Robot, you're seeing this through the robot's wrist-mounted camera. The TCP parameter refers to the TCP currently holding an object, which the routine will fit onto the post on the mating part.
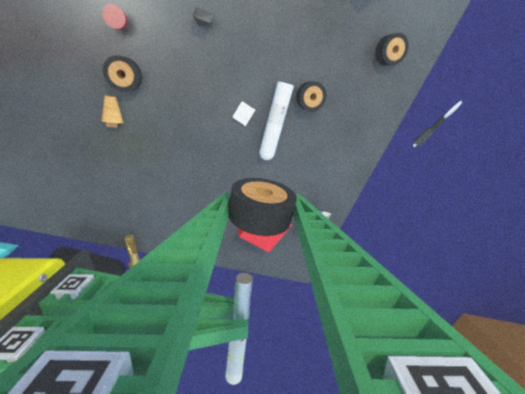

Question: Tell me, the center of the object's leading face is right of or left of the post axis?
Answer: Right
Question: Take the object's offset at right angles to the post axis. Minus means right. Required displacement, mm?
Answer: 4 mm
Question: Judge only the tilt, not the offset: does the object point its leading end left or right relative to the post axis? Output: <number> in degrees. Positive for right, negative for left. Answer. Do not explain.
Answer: -3
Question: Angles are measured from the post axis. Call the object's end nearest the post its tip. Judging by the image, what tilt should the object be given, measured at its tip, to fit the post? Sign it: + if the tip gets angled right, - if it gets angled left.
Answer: 3°
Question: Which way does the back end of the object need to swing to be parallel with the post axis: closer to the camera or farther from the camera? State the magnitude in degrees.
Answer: Farther, 5°
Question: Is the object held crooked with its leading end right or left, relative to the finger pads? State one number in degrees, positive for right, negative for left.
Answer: -9
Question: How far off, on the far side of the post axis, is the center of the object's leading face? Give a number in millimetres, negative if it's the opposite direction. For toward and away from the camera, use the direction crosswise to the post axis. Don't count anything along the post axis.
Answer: +21
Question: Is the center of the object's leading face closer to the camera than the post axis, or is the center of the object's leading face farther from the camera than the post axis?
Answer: Farther
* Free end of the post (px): (244, 278)
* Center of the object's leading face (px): (259, 218)
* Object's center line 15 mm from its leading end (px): (263, 195)
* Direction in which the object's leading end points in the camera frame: [-0.17, 0.88, 0.45]
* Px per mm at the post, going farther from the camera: 1.2
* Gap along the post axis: 26 mm
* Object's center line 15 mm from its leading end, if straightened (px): (262, 193)
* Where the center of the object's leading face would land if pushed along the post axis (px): (254, 256)
